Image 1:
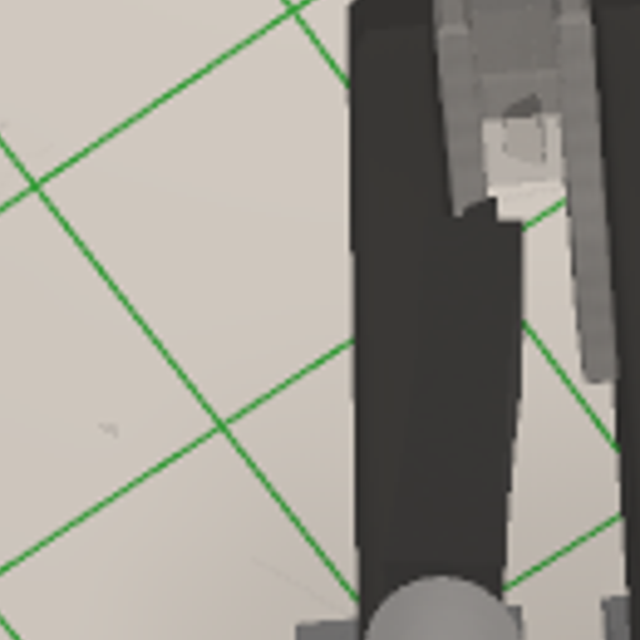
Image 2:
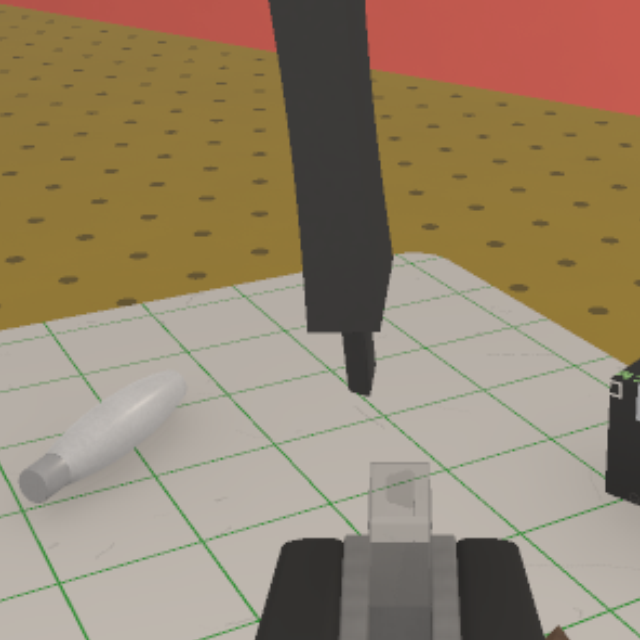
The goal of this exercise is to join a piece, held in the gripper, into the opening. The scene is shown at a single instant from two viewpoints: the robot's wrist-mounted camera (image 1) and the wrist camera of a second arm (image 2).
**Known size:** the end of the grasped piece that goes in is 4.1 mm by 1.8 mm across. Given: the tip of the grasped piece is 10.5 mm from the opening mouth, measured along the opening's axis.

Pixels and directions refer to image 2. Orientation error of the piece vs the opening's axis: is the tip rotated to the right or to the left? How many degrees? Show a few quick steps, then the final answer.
Tip at [361, 381]
20 mm back along its center line: [335, 143]
If it were straight, that would be at [358, 142]
The difference has a component of 22.5 px to the left
At about 14.3 px/mm, that's 22.5 / 14.3 = 1.6 mm
Its rear end leans asin(1.6 / 20) = 5° that way, so its tip points to the right
Final answer: Right, 5°
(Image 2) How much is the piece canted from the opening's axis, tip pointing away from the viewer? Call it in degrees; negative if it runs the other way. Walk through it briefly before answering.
If it were straight, the piece would be seen about 55° from end-on
It's seen about 55° from end-on
Its rear end leans 55 - 55 = 0°
Final answer: 0
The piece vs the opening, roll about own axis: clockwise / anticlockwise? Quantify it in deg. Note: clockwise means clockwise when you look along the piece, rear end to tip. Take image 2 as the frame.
Clockwise, 5°
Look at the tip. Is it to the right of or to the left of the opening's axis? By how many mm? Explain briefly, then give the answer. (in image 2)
Tip at [361, 381], opening at [400, 488]
Gap along the axis ≈ 10.5 mm
Pushed straight in, it lands at [363, 490]
Its miss has a component of 36.5 px to the left
Scale that way ≈ 12.51 px/mm
Offset = 36.5 / 12.51 = 2.9 mm
Final answer: Left, 2.9 mm
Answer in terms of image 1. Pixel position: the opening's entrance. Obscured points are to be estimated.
[523, 130]
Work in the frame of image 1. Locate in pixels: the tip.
[480, 227]
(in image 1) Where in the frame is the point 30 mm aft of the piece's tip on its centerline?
[452, 558]
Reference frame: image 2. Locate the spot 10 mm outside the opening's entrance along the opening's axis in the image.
[400, 384]
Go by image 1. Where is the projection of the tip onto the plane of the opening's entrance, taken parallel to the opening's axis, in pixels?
[473, 138]
